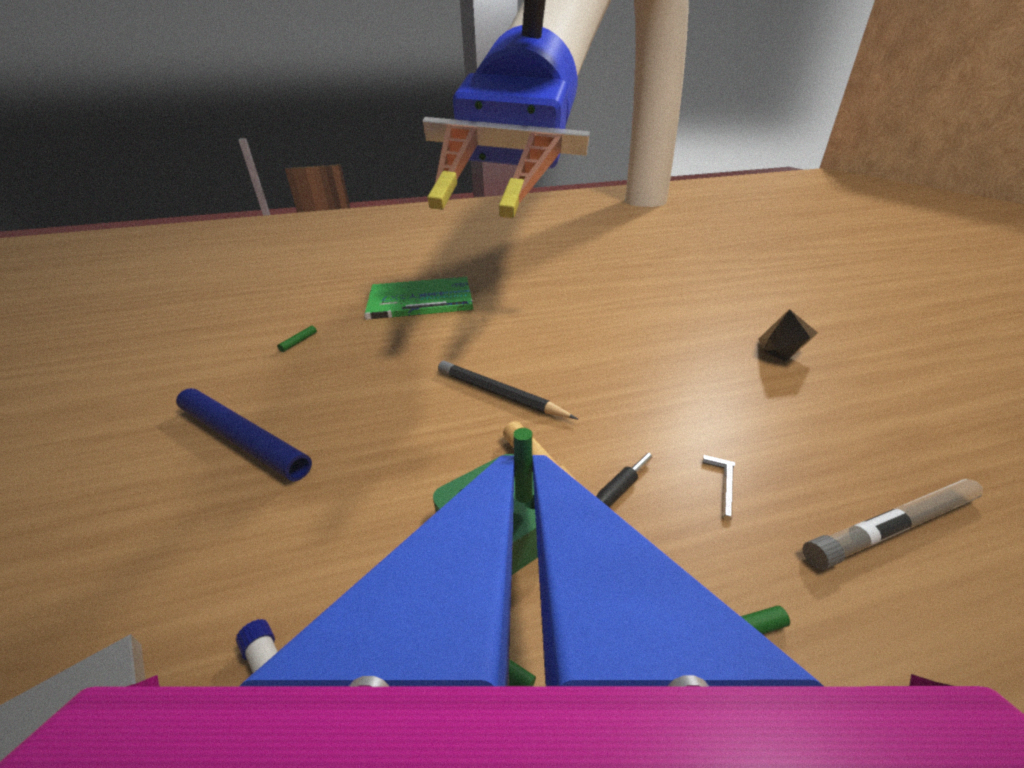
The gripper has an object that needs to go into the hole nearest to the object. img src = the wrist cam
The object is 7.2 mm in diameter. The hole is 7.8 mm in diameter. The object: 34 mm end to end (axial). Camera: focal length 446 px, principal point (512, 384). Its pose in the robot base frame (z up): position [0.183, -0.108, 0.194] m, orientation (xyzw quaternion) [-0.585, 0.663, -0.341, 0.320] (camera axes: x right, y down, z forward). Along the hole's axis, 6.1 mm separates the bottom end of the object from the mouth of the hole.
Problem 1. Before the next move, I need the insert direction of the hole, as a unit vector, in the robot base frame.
[0.00, 0.00, -1.00]
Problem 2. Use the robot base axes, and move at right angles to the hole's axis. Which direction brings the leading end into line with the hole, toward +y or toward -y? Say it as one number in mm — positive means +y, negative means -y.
-4.3
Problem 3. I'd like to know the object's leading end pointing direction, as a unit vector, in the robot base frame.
[0.00, 0.00, -1.00]
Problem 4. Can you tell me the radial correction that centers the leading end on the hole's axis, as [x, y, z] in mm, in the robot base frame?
[1.6, -4.3, 0.0]
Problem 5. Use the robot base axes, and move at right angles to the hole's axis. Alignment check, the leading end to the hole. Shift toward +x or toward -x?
+x
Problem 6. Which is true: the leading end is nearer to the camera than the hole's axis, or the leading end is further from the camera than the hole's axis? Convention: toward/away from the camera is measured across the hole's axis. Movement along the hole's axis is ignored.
Nearer
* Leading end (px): (523, 496)
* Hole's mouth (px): (533, 502)
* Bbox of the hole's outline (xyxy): [524, 495, 542, 509]
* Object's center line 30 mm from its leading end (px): (523, 441)
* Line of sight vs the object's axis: 41.6°
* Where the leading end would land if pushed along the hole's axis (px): (524, 506)
